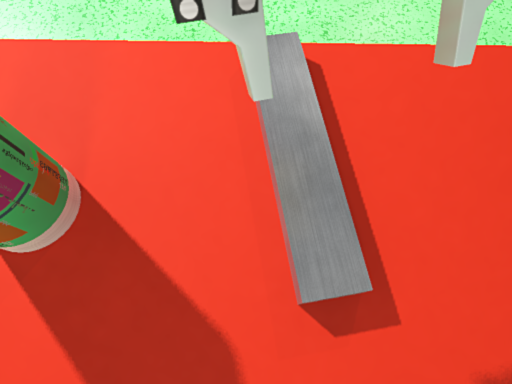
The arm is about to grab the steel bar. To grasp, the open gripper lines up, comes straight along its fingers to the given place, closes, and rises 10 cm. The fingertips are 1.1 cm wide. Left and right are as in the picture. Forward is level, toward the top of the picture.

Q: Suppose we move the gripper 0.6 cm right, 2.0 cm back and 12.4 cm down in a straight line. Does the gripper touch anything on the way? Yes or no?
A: Yes
